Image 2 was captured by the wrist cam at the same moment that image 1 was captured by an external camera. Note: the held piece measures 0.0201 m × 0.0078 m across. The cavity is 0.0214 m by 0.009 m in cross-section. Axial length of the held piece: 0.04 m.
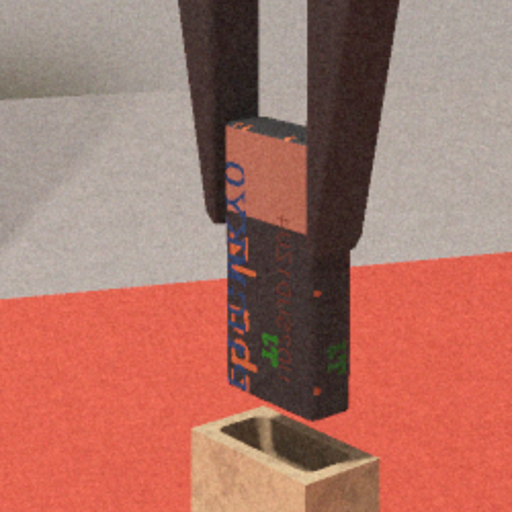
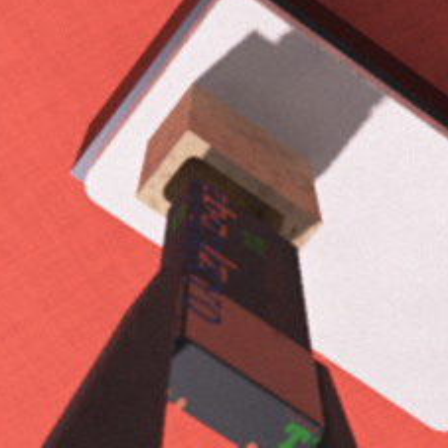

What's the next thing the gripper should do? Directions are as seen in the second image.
Shift the held piece 0.5 mm left. Then guide it straight in.
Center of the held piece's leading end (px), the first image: (287, 396)
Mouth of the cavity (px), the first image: (283, 442)
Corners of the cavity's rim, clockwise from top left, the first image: (214, 429), (261, 414), (355, 457), (307, 474)
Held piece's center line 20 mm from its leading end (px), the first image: (287, 264)
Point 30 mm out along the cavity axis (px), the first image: (283, 244)
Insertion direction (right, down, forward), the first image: [0.00, 0.99, 0.15]
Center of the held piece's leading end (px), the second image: (233, 231)
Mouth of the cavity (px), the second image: (229, 210)
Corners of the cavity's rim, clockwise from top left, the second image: (191, 151), (301, 226), (266, 269), (157, 194)
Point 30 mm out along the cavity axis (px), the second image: (229, 319)
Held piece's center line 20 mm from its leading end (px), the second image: (233, 306)
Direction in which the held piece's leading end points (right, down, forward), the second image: [0.00, -0.22, 0.98]
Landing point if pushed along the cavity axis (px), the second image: (232, 209)
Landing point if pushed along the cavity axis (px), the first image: (287, 442)
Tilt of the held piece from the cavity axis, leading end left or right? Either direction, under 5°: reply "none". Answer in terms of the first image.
none
